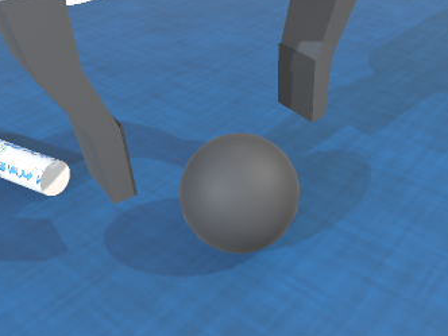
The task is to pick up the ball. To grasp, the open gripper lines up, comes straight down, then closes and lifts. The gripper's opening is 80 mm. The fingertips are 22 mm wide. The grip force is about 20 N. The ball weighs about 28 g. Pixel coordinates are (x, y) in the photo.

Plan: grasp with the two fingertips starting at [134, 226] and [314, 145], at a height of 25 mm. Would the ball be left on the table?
No
